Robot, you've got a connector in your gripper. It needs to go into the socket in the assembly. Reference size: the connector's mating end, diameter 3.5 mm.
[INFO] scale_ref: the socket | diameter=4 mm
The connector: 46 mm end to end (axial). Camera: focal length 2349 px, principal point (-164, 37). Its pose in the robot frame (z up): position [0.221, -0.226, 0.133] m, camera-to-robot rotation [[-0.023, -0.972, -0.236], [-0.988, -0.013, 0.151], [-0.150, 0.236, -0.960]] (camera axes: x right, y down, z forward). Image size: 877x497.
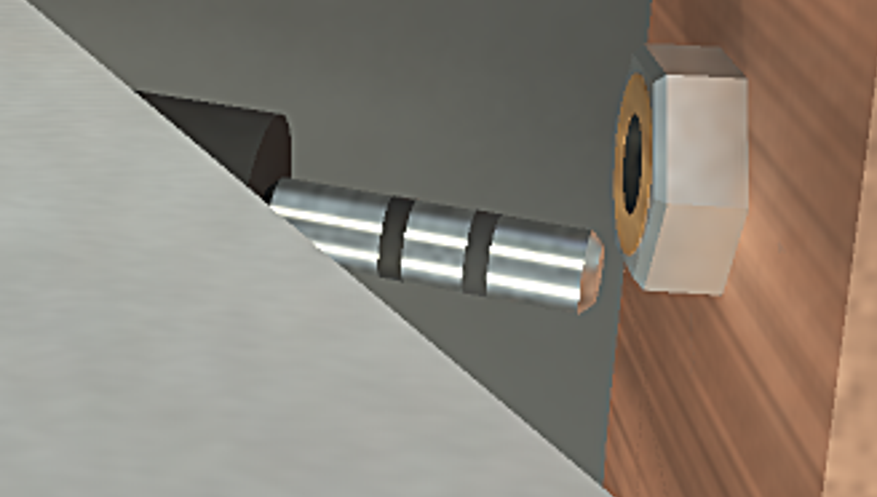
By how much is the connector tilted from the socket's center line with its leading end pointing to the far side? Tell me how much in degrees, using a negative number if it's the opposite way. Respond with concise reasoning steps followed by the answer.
If it were straight, the connector would be seen about 80° from end-on
It's seen about 94° from end-on
Its rear end leans 94 - 80 = 14° to the far side, so its leading end points to the near side
Answer: -14

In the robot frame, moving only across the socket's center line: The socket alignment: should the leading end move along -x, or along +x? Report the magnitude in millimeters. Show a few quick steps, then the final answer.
Move toward the bottom of the picture ≈ -4.5 mm, along [-0.95, 0.04, 0.30]
Move to the far side ≈ -3.6 mm, along [-0.30, 0.01, -0.95]
x: -4.5 × -0.95 + -3.6 × -0.3 = 5.4 mm
Answer: +x, 5.4 mm

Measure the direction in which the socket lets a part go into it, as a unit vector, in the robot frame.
[-0.04, -1.00, 0.00]

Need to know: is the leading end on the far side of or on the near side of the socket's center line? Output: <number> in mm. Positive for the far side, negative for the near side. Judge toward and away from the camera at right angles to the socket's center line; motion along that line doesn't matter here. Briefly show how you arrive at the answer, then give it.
Leading end at (598, 274), socket at (633, 164)
Gap along the axis ≈ 0.5 mm
Pushed straight in, it lands at (611, 275)
Its miss has a component of 17.1 px to the far side
Scale that way ≈ 4.78 px/mm
Offset = 17.1 / 4.78 = 3.6 mm
Answer: 3.6

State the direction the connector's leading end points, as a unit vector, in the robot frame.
[-0.07, -0.96, 0.27]

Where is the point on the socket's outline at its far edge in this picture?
(623, 164)

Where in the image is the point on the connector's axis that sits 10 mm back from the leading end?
(356, 231)

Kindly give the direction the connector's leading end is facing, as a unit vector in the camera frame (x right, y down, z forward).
[0.91, 0.15, -0.39]

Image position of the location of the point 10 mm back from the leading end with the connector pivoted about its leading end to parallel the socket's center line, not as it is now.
(350, 258)
